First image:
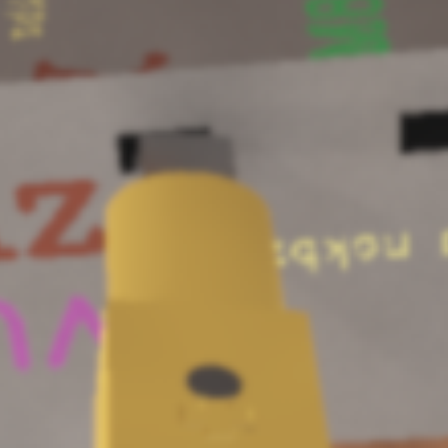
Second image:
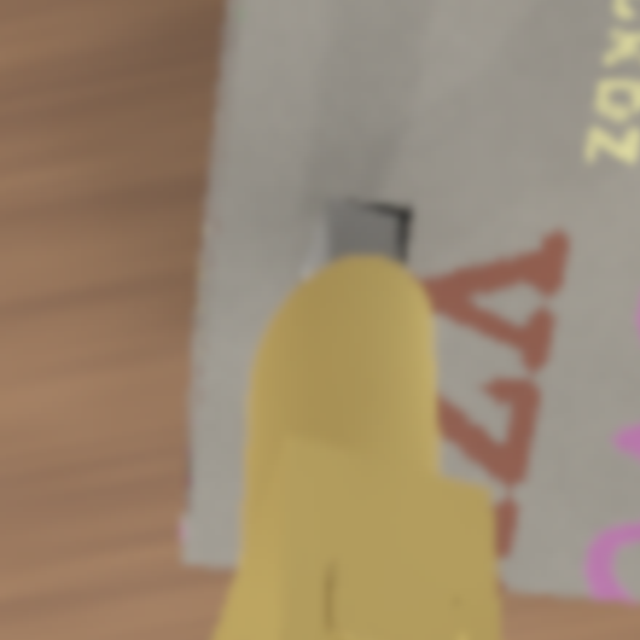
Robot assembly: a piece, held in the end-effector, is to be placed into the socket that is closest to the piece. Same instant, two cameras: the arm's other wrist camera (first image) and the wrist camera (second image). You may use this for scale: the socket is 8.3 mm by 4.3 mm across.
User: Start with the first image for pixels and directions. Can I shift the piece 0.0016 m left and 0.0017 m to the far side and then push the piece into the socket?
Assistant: No. Tilt the piece's back end 3° left, pivoting on its leading end. Turn it 11° counterclockwise, as seen from its back end. Then make that move, and slide it straight in.
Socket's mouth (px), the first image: (164, 151)
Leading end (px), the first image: (183, 151)
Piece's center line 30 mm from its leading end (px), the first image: (200, 362)
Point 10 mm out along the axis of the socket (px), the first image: (162, 215)
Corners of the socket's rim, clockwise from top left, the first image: (114, 133), (210, 126), (214, 168), (120, 174)
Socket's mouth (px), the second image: (363, 269)
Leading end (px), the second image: (341, 266)
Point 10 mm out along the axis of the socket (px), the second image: (367, 377)
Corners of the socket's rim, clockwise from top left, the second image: (332, 200), (413, 206), (394, 337), (315, 331)
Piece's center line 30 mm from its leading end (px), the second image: (338, 602)
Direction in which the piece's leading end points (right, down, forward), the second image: [0.07, -0.56, 0.82]
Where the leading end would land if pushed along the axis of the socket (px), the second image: (340, 239)
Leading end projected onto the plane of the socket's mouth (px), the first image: (183, 135)
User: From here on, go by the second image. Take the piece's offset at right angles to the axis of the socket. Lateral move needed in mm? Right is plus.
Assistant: 1.2 mm
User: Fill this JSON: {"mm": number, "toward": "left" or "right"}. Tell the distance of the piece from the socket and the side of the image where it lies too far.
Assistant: {"mm": 1.2, "toward": "left"}
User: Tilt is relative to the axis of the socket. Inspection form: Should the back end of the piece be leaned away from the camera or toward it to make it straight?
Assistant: The back end should be leaned 3° away from the camera.
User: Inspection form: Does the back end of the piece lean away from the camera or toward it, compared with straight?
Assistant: The back end leans 3° toward the camera.
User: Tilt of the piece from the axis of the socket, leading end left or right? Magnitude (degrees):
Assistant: Right, 1°
